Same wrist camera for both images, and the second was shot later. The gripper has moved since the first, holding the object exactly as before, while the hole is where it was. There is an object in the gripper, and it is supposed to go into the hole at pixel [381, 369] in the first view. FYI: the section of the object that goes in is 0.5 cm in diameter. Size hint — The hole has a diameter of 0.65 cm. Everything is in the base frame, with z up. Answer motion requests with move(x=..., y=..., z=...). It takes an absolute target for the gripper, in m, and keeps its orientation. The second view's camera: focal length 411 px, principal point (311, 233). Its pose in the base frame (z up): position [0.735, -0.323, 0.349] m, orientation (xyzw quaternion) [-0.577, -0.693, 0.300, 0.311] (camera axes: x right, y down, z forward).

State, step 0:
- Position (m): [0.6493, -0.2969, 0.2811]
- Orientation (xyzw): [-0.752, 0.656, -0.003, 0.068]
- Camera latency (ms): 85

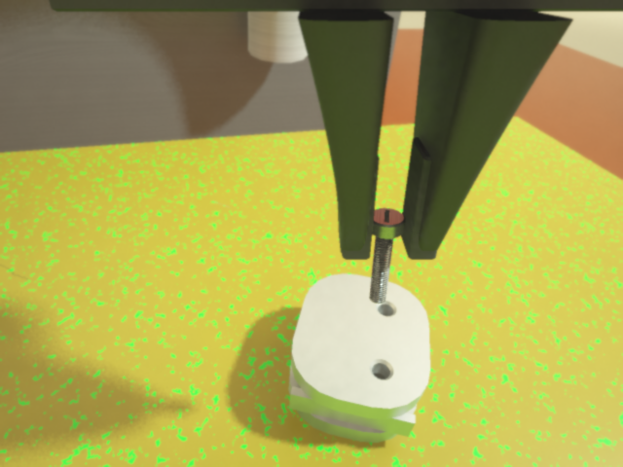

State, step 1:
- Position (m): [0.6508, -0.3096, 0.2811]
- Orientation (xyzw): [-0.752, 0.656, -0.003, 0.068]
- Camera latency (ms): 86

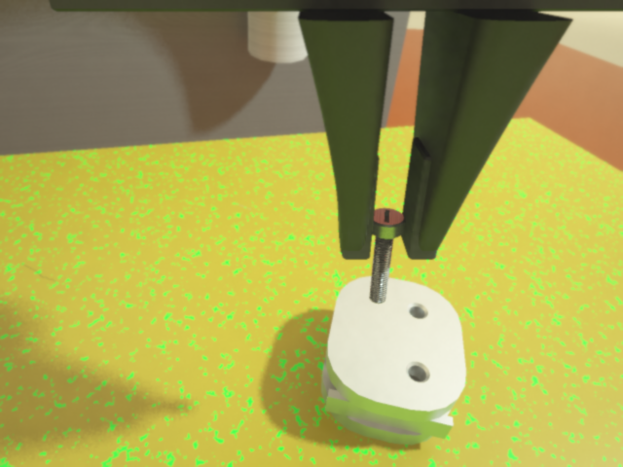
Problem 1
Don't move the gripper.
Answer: move(x=0.6508, y=-0.3096, z=0.2811)
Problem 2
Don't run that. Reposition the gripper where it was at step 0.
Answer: move(x=0.6493, y=-0.2969, z=0.2811)
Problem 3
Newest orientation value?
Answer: [-0.752, 0.656, -0.003, 0.068]
